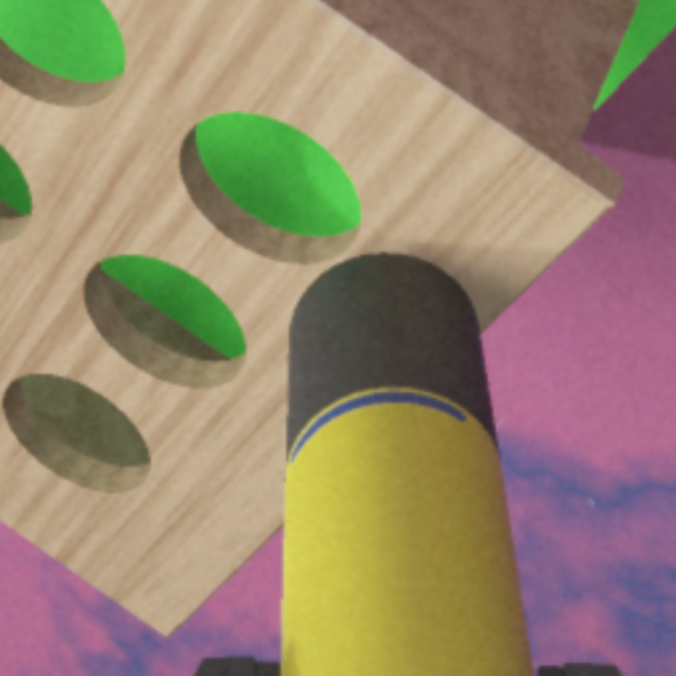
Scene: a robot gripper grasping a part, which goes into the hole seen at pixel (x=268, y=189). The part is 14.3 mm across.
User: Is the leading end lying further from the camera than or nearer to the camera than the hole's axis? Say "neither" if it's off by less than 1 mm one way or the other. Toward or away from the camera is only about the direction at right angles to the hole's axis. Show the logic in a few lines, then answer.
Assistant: Leading end at (384, 335), hole at (268, 189)
Gap along the axis ≈ 3.3 mm
Pushed straight in, it lands at (399, 304)
Its miss has a component of 35.7 px further from the camera
Scale that way ≈ 8.58 px/mm
Offset = 35.7 / 8.58 = 4.2 mm
=> further
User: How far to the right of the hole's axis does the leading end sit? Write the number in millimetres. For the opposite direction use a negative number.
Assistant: 12.7
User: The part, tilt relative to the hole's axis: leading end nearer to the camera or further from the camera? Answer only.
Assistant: further
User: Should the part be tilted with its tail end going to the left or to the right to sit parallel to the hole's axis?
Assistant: left
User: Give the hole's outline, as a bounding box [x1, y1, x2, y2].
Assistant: [179, 112, 361, 264]
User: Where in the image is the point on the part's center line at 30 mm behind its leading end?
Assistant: (401, 596)
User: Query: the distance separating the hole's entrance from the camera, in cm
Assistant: 15.0 cm
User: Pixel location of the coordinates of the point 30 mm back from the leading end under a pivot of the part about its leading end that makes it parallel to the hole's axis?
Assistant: (218, 673)
